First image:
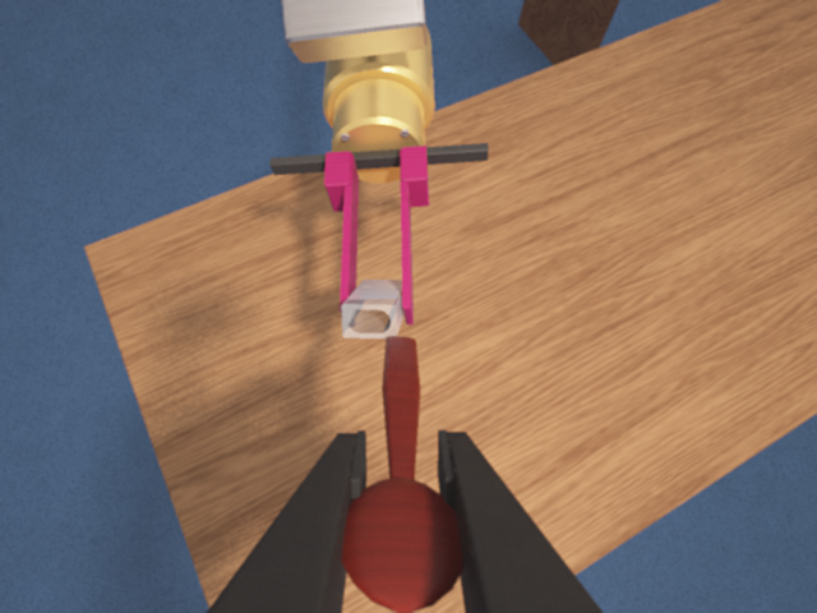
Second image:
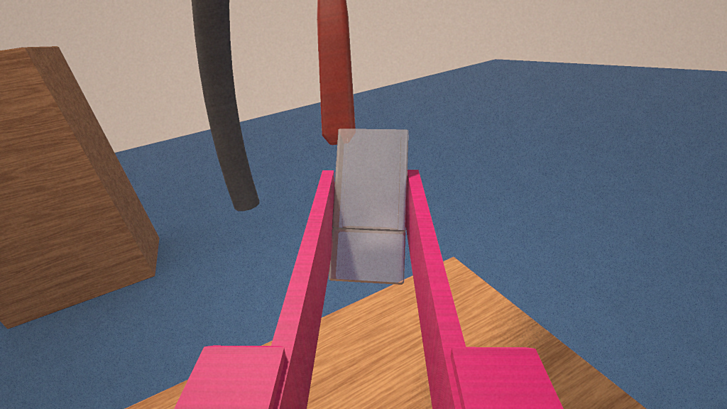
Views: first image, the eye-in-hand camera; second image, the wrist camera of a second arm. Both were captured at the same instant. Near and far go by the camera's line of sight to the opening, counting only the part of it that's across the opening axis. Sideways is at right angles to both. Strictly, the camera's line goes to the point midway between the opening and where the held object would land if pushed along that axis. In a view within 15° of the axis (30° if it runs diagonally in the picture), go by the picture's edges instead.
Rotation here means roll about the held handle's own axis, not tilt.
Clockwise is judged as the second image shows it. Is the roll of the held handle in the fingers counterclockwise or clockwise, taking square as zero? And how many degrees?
counterclockwise, 5.5°

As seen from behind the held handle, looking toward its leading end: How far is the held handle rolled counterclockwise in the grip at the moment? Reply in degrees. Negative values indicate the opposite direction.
-5.5
